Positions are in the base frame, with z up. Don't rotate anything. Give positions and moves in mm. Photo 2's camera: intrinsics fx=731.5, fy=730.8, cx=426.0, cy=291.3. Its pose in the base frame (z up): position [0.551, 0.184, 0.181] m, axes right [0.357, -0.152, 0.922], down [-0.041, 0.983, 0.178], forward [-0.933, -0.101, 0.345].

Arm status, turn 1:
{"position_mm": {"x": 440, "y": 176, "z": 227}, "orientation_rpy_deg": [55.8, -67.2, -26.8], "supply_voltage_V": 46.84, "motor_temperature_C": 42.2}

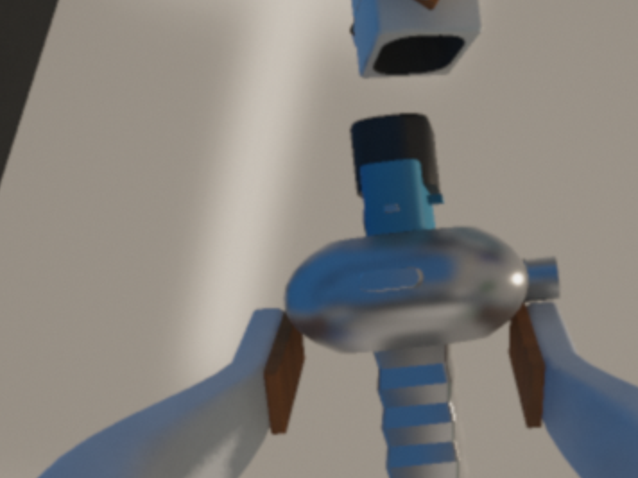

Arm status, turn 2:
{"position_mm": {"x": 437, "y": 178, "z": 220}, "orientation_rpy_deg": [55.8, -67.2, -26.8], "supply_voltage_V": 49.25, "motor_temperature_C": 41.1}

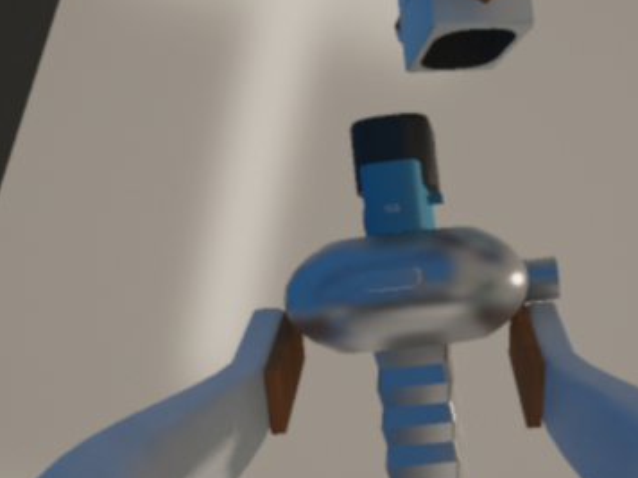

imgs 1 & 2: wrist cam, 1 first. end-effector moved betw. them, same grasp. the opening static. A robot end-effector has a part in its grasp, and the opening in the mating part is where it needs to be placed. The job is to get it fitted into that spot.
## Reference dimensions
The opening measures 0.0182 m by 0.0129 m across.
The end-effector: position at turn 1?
{"x": 440, "y": 176, "z": 227}
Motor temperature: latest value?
41.1 C
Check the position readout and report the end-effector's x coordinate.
437 mm
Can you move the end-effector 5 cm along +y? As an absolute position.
{"x": 437, "y": 228, "z": 220}
